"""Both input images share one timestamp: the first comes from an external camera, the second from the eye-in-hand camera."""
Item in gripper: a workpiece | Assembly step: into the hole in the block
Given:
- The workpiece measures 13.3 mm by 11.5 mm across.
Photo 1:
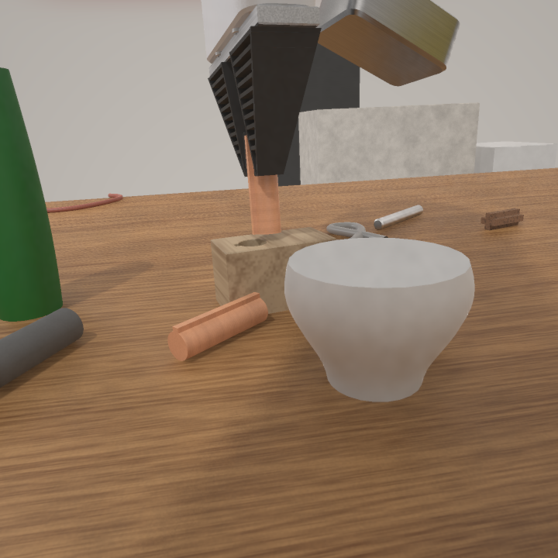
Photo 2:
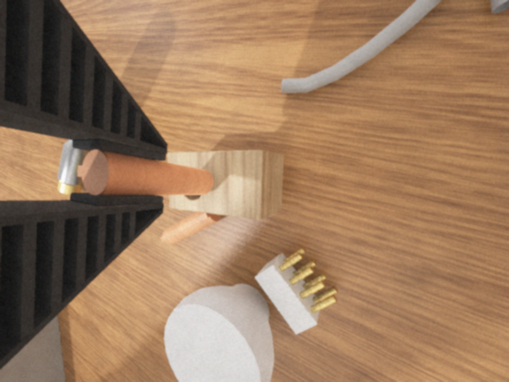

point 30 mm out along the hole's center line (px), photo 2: (132, 193)
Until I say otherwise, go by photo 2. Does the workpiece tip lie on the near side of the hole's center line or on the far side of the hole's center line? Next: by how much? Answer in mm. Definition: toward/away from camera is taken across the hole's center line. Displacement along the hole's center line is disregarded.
near side, 9.3 mm
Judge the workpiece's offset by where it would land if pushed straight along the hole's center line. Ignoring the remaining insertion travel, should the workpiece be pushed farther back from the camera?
Yes.
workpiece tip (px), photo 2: (202, 182)
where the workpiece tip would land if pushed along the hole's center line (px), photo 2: (206, 181)
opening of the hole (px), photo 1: (252, 242)
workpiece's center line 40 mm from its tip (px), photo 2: (109, 173)
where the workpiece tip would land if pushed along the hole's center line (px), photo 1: (269, 238)
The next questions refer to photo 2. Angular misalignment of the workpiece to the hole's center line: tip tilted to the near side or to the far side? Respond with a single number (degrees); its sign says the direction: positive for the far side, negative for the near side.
1
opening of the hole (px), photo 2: (191, 187)
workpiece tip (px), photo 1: (268, 232)
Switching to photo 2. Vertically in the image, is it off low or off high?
High
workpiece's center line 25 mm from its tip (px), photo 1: (264, 177)
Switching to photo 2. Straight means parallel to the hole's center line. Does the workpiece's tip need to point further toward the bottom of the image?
No
